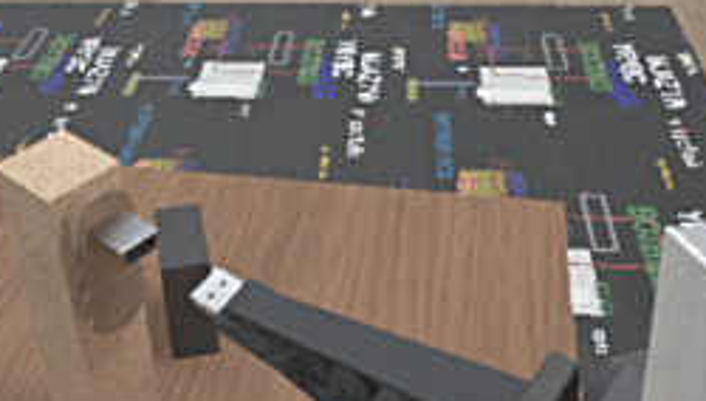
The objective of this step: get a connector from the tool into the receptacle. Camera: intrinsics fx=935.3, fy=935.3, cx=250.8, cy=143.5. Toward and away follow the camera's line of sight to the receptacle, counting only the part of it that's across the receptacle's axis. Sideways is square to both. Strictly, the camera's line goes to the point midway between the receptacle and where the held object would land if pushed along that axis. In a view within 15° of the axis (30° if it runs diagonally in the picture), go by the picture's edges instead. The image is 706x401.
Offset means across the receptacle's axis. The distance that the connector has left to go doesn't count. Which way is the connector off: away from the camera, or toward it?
toward
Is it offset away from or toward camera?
Toward
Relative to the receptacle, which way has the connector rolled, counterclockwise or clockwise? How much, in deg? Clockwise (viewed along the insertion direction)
Unclear from this view: somewhere between 4° clockwise and 24° counterclockwise. A closer look or another angle would help.
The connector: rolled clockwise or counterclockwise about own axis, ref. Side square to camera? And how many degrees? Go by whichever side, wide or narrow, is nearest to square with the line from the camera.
Hard to tell from this view: somewhere between 29° clockwise and 1° clockwise. I'd look again from closer, or from another side.
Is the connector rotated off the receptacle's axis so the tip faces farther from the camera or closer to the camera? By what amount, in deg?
0°
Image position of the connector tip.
(206, 285)
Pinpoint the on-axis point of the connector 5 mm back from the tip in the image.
(217, 293)
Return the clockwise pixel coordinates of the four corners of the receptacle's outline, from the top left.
(124, 253), (153, 235), (155, 246), (126, 265)
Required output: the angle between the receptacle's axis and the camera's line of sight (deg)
50°
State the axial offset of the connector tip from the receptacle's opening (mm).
33.1 mm
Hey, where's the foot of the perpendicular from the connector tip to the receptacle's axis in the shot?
(211, 295)
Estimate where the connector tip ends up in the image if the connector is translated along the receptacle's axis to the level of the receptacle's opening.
(134, 240)
